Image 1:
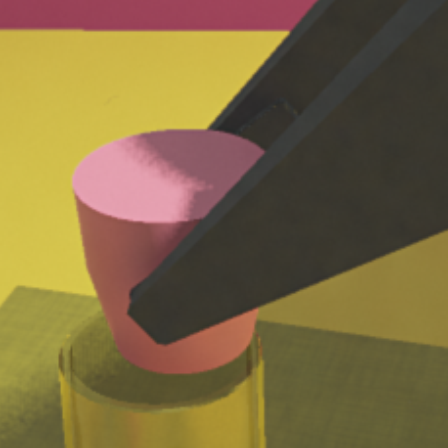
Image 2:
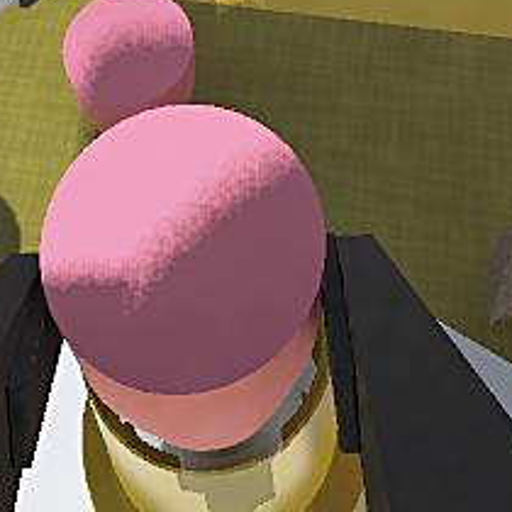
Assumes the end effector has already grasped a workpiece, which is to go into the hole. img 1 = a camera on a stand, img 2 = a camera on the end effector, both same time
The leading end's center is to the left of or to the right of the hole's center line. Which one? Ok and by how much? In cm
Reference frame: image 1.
Right, 0.4 cm
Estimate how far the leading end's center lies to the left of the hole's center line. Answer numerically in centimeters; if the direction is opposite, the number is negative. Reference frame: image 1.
-0.4
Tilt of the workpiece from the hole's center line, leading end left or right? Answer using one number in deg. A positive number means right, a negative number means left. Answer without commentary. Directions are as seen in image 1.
1
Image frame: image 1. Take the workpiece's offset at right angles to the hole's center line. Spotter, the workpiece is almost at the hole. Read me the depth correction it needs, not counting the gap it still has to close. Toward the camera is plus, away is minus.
-1 mm
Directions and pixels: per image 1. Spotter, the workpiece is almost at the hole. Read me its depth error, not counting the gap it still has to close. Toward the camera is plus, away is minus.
+1 mm
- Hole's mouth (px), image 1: [160, 350]
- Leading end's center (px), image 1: [183, 333]
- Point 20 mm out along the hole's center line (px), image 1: [154, 243]
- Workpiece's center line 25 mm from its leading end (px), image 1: [174, 199]
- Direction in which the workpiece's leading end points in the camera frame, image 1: [0.06, 0.94, 0.35]
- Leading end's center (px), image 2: [204, 348]
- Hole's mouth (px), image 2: [206, 324]
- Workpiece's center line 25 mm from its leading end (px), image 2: [186, 256]
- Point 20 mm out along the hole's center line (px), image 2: [193, 256]
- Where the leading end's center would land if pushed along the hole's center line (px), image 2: [206, 358]
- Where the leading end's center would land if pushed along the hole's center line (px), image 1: [184, 351]
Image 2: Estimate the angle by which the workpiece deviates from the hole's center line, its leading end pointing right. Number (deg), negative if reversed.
0
